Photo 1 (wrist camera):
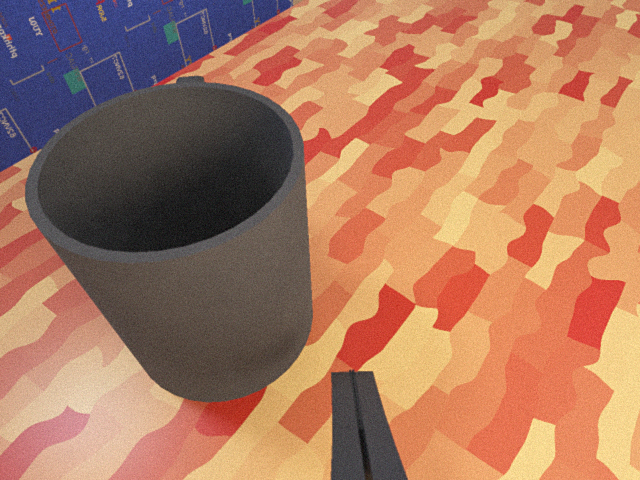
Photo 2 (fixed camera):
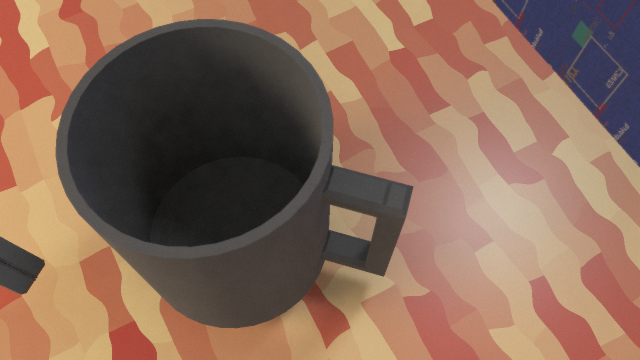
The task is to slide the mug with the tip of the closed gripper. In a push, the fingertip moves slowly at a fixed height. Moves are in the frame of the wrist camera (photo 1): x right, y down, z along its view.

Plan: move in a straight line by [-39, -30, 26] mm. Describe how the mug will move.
It slides along with almost no turn.
